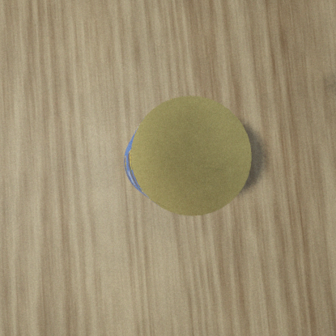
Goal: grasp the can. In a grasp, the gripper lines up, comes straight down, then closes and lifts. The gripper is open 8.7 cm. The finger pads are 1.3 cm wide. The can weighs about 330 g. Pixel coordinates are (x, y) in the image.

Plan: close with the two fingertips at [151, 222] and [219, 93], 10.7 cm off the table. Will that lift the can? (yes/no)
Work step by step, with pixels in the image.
Way in: clear.
The fingers overlap it by 1.5 cm from their tips.
Width at the pads: 6.5 cm
Once gripped, the pads press on it head-on.
Weight: about 330 g
Center of mass: [171, 159], 0.1 cm horizontally from the middle of where it's gripped
The pads can hold that.
Answer: yes
